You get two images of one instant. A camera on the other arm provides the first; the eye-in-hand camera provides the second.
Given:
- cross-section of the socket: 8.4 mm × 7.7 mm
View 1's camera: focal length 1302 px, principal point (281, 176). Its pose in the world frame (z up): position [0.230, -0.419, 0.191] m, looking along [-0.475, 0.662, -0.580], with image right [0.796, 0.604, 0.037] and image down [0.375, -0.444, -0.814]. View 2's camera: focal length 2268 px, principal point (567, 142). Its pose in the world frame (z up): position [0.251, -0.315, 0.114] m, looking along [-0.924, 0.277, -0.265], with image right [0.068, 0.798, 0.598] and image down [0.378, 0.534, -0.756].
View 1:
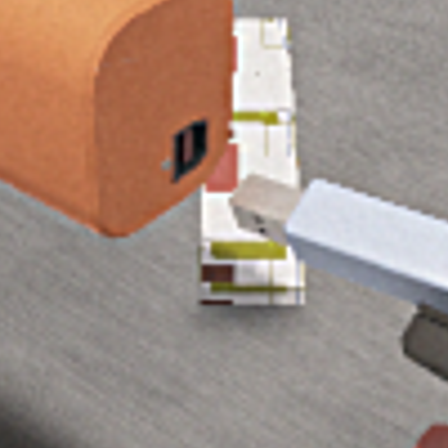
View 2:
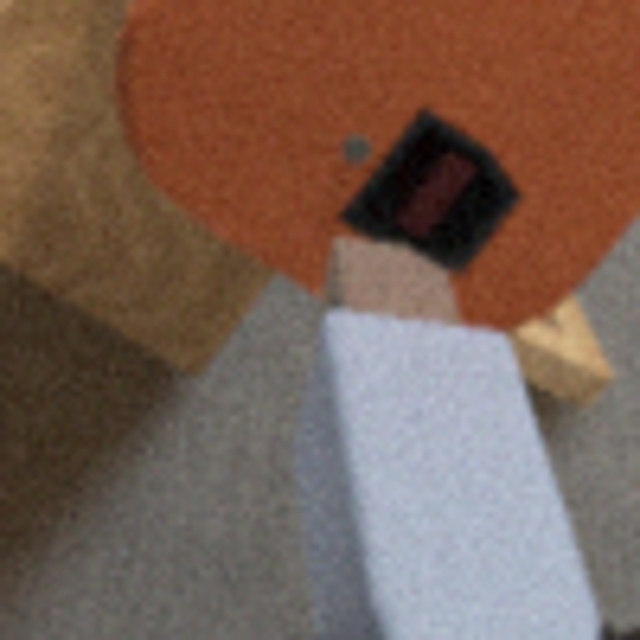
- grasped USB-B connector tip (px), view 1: (242, 198)
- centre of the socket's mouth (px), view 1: (191, 147)
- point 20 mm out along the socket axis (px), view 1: (283, 191)
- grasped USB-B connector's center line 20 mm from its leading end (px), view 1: (347, 234)
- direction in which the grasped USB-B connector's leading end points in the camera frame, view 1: [-0.85, -0.29, 0.44]
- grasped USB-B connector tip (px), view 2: (379, 300)
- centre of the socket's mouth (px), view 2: (436, 199)
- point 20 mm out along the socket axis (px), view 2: (441, 333)
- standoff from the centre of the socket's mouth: 0.0134 m
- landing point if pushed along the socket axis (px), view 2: (380, 213)
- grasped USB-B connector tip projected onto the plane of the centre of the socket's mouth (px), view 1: (181, 168)
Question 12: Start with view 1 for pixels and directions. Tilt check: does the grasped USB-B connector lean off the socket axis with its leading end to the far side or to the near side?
near side
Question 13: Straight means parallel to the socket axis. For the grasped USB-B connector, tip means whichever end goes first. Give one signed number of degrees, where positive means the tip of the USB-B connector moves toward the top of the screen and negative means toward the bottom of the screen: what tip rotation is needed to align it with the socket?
6
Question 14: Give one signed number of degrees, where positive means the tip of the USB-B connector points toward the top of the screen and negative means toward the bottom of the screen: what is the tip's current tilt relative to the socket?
-6
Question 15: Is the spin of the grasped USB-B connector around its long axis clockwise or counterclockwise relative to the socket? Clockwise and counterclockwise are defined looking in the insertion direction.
counterclockwise
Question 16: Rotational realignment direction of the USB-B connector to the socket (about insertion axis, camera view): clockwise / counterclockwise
clockwise
